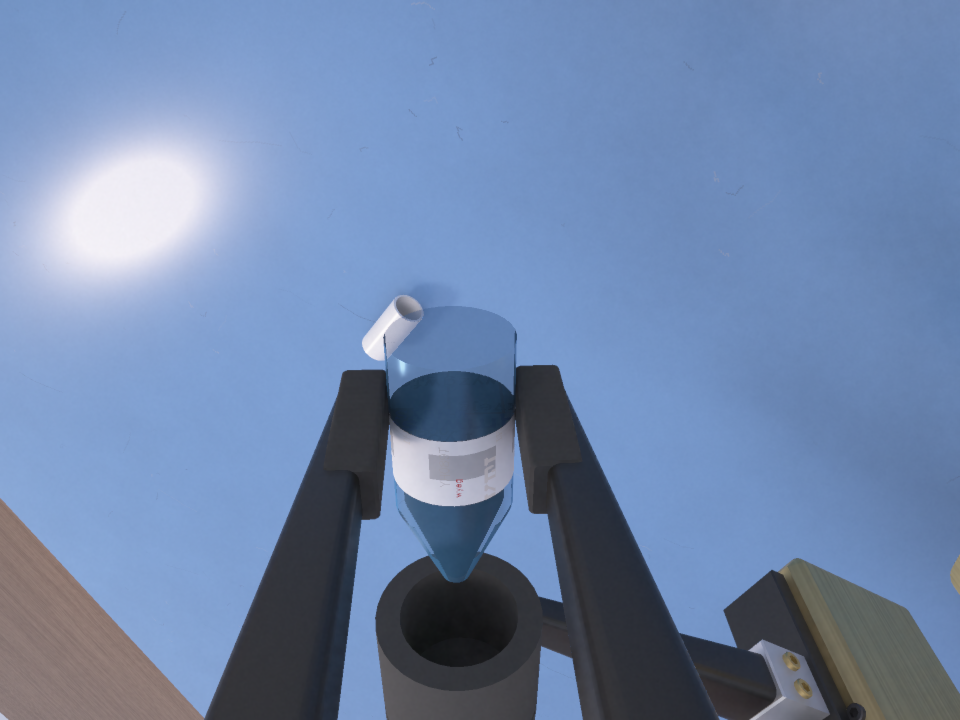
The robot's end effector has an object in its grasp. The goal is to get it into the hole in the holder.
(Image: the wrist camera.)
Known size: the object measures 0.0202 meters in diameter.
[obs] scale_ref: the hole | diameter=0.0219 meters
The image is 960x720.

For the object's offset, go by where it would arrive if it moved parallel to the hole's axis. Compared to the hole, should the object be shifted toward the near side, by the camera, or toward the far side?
Toward the near side, 4 mm.

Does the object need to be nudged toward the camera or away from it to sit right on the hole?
Toward it

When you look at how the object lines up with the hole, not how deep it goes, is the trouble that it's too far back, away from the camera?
Yes

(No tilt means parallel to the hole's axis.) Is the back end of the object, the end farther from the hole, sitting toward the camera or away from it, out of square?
Away from it

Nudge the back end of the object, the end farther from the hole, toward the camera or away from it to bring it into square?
Toward the camera

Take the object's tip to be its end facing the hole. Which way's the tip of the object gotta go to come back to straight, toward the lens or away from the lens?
Away
